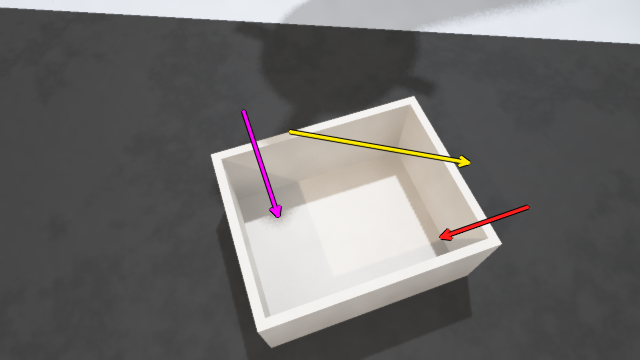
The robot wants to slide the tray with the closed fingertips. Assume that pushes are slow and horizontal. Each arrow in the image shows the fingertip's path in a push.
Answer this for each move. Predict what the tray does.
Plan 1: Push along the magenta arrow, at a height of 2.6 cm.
It slides, and turns counterclockwise by about 20° (seen from above).
